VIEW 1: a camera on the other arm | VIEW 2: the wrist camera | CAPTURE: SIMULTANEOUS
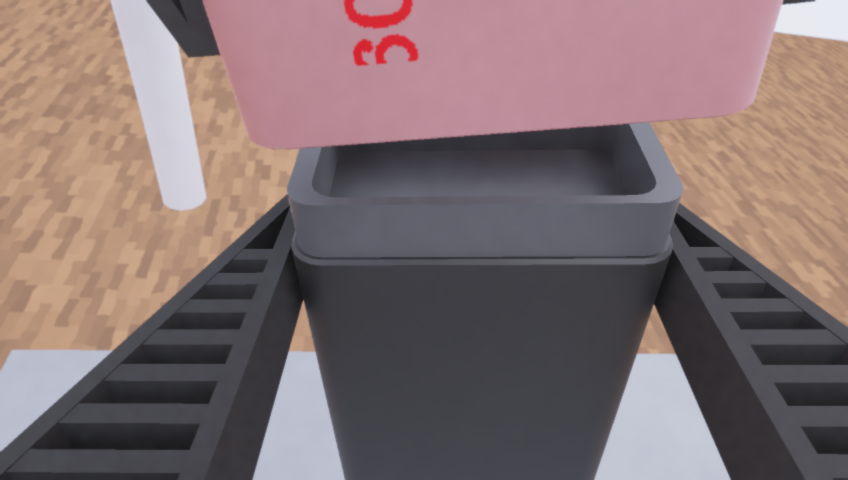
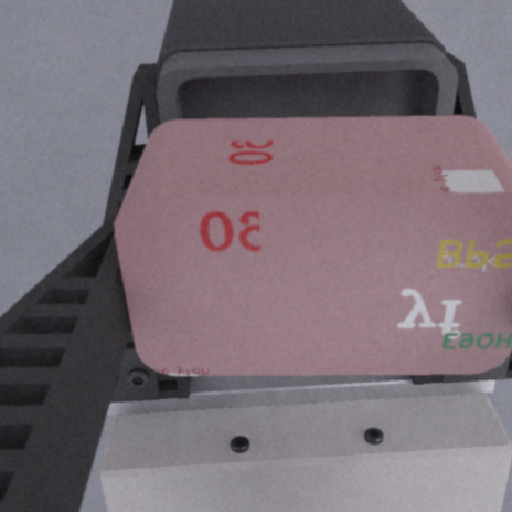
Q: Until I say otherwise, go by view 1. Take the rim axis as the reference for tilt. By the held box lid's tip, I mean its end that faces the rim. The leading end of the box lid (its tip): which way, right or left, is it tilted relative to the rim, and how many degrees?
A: Right, 4°
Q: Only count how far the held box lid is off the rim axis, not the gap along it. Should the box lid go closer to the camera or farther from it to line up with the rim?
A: Farther
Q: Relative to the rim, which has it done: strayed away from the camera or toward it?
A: toward
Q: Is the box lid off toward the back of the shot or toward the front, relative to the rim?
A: Toward the front
